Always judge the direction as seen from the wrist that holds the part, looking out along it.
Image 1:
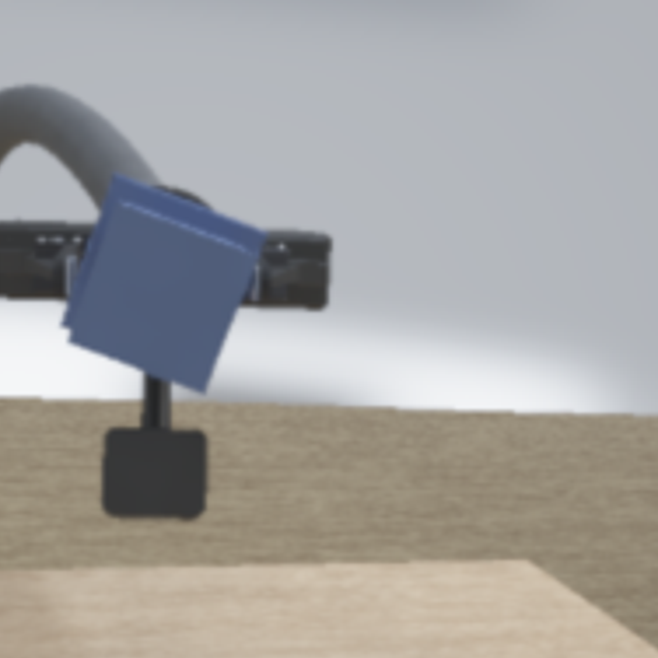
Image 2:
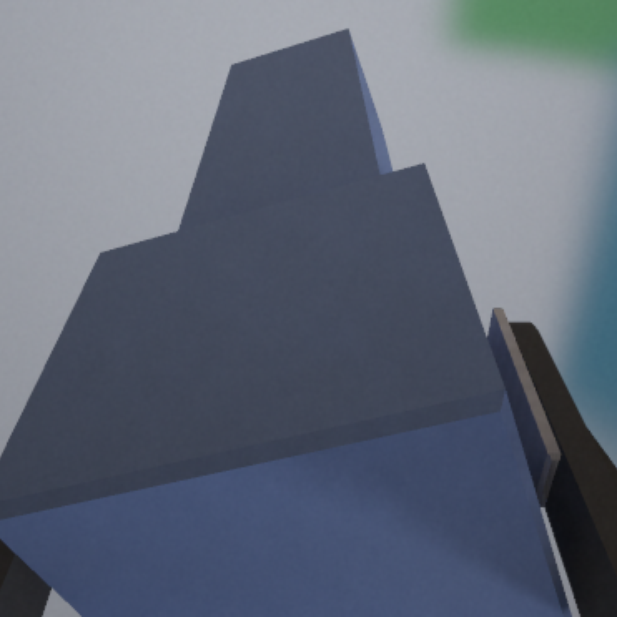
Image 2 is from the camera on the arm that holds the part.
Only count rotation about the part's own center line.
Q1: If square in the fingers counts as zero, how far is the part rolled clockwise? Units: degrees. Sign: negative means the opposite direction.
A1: -19

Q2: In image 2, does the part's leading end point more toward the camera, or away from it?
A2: Away
